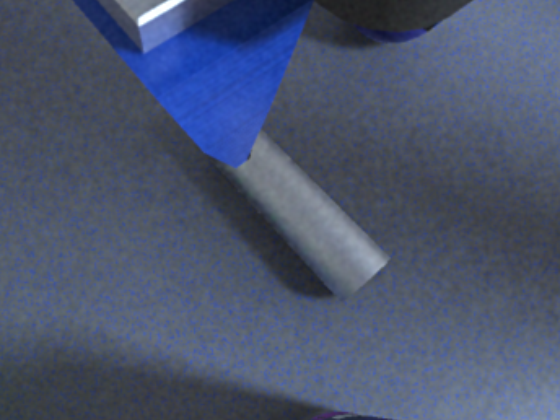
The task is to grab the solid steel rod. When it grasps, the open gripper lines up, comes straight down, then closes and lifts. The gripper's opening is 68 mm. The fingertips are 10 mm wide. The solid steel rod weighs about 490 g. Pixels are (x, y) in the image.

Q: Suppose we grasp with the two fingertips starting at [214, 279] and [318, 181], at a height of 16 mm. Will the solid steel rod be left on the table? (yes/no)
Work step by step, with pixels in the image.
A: Way in: clear.
The fingers overlap it by 13 mm from their tips.
Width at the pads: 28 mm
Once gripped, the pads press on it about 10° from head-on.
Weight: about 490 g
Center of mass: [289, 201], 3 mm horizontally from the middle of where it's gripped
The pads can hold that.
Answer: no
